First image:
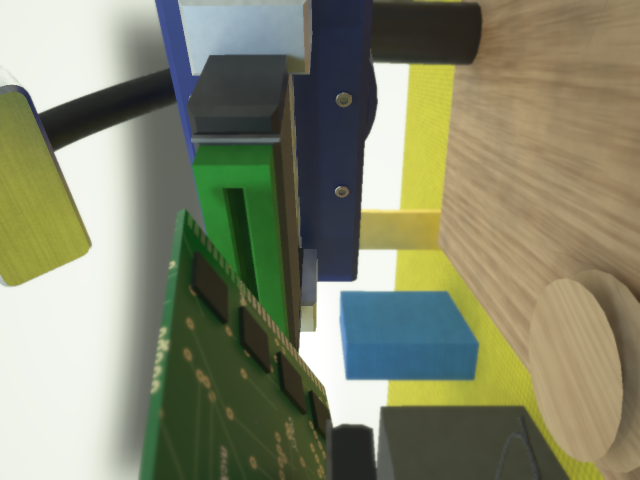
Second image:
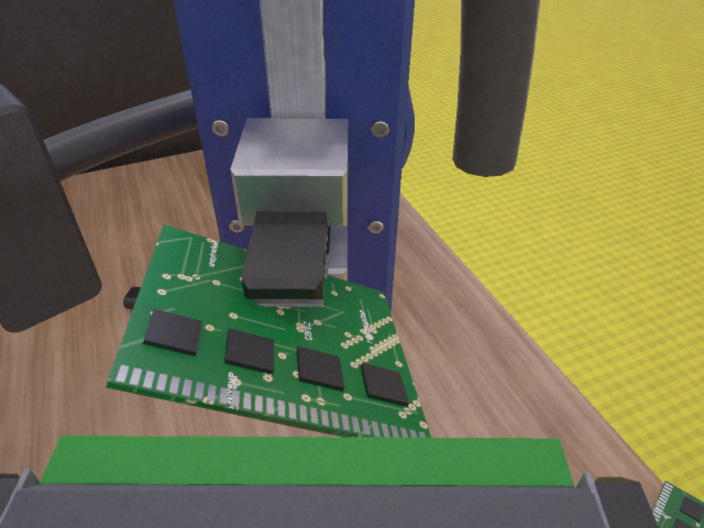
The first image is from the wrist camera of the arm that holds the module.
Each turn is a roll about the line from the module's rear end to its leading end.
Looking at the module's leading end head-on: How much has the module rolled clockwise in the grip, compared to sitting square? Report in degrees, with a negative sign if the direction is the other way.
25
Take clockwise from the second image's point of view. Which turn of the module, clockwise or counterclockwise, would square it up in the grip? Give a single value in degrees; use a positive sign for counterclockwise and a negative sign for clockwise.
25
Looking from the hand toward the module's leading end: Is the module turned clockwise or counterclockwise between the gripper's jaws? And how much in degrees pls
25° counterclockwise
